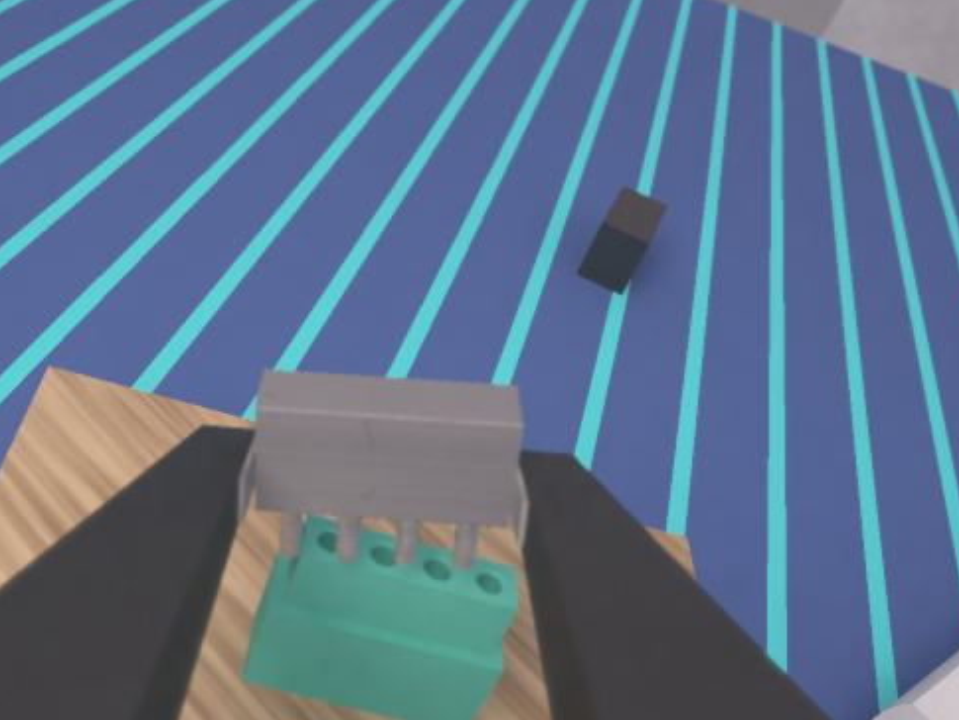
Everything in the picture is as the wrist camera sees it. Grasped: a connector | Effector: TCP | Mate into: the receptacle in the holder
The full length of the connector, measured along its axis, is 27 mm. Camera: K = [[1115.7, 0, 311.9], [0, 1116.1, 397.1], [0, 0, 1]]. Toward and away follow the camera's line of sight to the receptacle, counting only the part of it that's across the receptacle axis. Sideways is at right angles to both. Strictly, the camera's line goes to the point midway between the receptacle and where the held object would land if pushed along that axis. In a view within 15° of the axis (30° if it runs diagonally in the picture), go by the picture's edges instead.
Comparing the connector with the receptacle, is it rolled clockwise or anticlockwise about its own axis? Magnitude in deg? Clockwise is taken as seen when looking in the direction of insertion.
1.0 deg anticlockwise
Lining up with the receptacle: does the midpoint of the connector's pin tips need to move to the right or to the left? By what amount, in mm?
4.8 mm right
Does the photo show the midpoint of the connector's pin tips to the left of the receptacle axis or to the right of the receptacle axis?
Left
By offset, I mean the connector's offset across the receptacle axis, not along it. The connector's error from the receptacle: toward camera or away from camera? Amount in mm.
Toward camera, 5.5 mm.
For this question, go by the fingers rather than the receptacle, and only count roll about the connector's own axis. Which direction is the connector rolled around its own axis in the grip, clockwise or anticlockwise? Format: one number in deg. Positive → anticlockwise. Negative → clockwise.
1.1
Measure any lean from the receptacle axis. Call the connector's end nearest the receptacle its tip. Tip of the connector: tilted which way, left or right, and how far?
14.3° to the right
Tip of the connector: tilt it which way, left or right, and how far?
14.3° to the left
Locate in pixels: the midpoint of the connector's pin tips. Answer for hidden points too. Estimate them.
(376, 556)
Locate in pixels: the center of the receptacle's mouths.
(411, 561)
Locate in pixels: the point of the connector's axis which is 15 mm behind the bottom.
(383, 471)
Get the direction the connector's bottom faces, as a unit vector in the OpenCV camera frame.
[-0.03, 0.82, 0.57]
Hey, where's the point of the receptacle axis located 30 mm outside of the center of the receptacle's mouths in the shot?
(484, 409)
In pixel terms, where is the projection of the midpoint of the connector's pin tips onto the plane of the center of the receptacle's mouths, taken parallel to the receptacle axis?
(369, 571)
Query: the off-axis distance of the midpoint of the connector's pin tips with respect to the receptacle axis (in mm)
7.3
